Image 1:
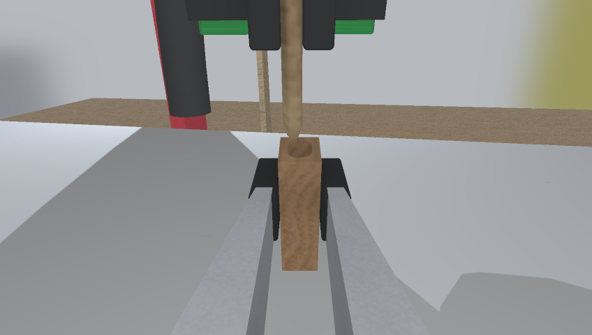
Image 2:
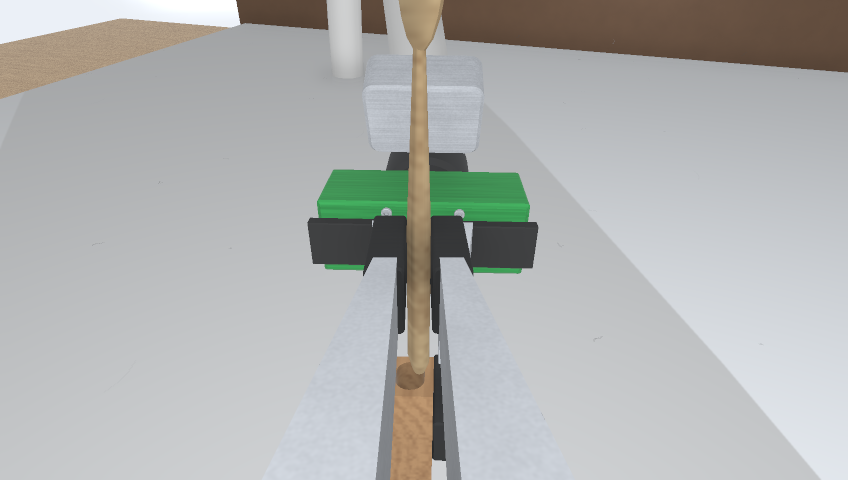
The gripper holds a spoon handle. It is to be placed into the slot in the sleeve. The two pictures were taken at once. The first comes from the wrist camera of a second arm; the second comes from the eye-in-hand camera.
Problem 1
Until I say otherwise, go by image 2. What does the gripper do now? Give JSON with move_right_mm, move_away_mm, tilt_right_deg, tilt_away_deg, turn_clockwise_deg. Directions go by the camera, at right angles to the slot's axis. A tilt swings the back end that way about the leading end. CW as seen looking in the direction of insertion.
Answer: {"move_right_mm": -2.2, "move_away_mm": 1.7, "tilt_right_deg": 0, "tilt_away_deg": 0, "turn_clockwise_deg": 22}
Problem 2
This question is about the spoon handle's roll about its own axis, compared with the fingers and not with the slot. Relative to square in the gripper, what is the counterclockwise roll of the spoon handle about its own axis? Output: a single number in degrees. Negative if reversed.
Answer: 19.3
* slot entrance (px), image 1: (299, 148)
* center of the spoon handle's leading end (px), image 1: (292, 135)
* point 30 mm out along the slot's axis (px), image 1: (299, 52)
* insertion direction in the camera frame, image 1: [0.00, 0.86, 0.51]
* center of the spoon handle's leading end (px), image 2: (418, 368)
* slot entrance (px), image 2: (410, 375)
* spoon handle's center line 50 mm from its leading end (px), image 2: (418, 198)
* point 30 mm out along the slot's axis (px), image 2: (409, 283)
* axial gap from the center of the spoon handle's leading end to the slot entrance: 4 mm
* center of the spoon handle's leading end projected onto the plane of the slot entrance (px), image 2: (418, 379)
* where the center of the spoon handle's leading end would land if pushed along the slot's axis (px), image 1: (292, 146)
